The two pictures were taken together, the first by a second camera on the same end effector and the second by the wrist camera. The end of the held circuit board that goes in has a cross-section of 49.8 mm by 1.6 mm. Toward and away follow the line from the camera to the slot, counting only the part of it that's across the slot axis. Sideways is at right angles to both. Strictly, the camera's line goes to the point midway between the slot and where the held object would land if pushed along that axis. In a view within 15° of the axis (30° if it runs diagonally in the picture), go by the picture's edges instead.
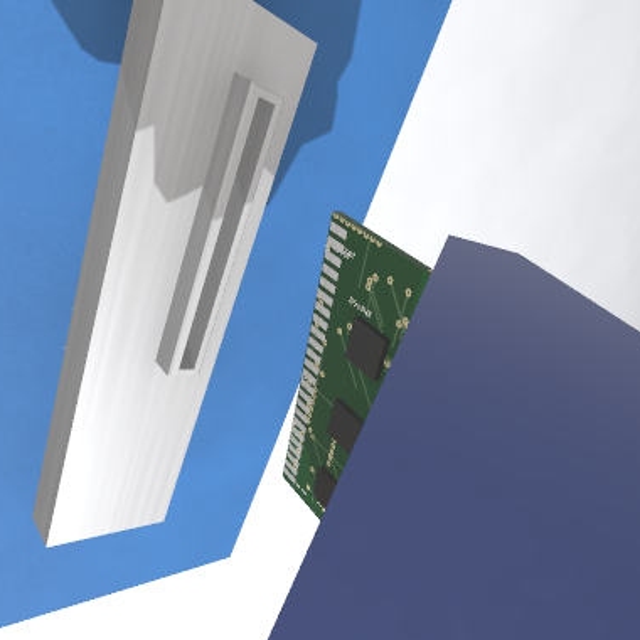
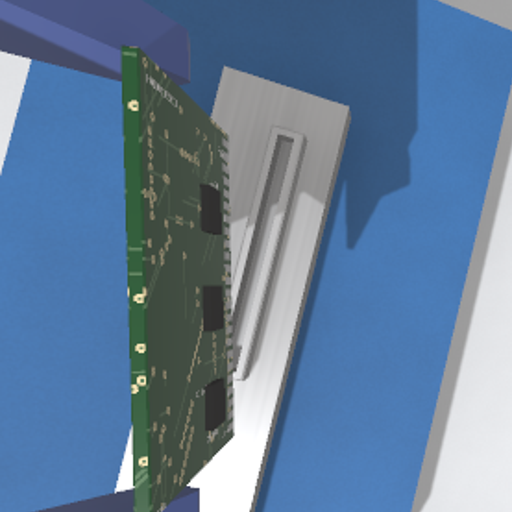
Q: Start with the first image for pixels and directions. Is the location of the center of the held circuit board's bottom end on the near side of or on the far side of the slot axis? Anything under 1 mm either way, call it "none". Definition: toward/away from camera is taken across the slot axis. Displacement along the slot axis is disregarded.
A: Far side
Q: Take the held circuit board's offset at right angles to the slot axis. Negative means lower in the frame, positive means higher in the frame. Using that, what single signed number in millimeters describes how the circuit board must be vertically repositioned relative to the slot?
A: +5.4 mm
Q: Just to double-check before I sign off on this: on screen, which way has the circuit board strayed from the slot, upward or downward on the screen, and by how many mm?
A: Downward, 5.4 mm
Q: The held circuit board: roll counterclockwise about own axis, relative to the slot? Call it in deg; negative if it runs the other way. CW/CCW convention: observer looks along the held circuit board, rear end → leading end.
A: 13
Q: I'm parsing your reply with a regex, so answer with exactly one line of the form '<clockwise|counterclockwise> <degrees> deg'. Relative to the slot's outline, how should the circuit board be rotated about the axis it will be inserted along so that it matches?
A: clockwise 13 deg
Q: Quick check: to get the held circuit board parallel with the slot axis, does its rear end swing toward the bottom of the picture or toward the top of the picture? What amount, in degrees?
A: 0°
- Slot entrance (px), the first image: (222, 248)
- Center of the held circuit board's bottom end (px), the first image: (306, 363)
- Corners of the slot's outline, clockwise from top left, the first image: (258, 96), (275, 104), (193, 370), (178, 369)
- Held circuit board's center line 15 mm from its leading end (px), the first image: (363, 417)
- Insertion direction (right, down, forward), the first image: [-0.67, -0.55, 0.50]
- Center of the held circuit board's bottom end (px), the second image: (226, 287)
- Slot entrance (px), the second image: (256, 252)
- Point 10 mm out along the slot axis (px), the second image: (246, 249)
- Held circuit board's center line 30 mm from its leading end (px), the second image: (160, 288)
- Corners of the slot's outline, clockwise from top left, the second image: (277, 133), (294, 138), (235, 372), (218, 369)
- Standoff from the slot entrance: 28.4 mm
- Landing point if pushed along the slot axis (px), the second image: (259, 287)
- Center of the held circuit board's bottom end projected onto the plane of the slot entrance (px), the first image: (221, 286)
